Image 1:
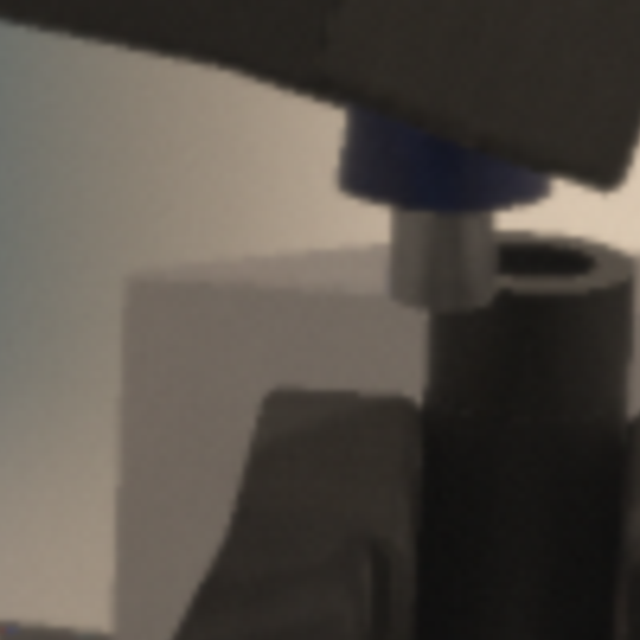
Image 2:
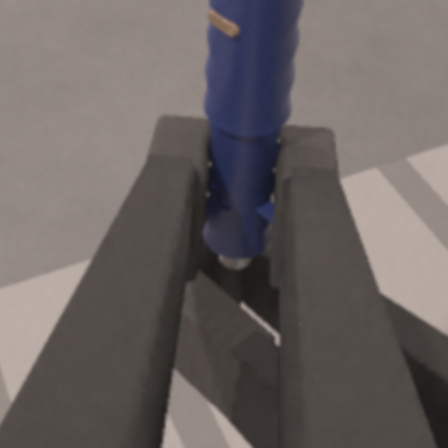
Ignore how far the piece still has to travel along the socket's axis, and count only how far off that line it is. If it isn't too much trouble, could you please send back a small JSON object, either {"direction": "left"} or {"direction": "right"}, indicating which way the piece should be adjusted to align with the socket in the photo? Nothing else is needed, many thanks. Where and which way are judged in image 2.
{"direction": "left"}

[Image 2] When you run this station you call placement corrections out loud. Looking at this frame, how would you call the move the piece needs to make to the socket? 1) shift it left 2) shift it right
1

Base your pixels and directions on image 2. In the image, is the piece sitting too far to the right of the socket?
Yes

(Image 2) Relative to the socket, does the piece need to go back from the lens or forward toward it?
Back from the lens, 7.7 mm.

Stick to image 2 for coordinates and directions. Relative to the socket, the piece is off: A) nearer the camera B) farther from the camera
A
